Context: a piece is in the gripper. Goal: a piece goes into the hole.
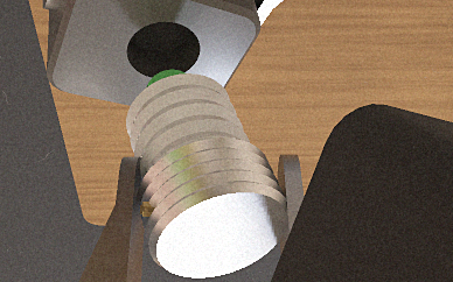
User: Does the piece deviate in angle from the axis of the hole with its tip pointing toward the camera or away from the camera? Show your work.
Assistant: If it were straight, the piece would be seen about 45° from end-on
It's seen about 40° from end-on
Its rear end leans 45 - 40 = 5° toward the camera, so its tip points away from the camera
Final answer: away
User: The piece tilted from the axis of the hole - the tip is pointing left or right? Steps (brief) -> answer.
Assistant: Tip at (168, 88)
50 mm back along its center line: (220, 231)
If it were straight, that would be at (190, 249)
The difference has a component of 32.0 px right
At about 4.6 px/mm, that's 32.0 / 4.6 = 7.0 mm
Its rear end leans asin(7.0 / 50) = 8° that way, so its tip points left
Final answer: left
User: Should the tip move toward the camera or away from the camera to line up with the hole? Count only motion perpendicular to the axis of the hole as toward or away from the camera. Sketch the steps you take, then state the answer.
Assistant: Tip at (168, 88), hole at (163, 51)
Gap along the axis ≈ 12.5 mm
Pushed straight in, it lands at (164, 56)
Its miss has a component of 5.3 px away from the camera
Scale that way ≈ 2.72 px/mm
Offset = 5.3 / 2.72 = 1.9 mm
Final answer: toward
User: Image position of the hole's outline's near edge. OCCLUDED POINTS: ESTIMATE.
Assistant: (159, 22)
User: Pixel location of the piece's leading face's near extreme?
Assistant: (166, 70)
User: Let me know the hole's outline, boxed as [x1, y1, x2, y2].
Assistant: [126, 21, 200, 78]
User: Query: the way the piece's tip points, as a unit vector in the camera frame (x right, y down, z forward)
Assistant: [-0.26, -0.73, 0.63]
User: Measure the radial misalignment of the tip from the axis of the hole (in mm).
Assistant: 2.0 mm
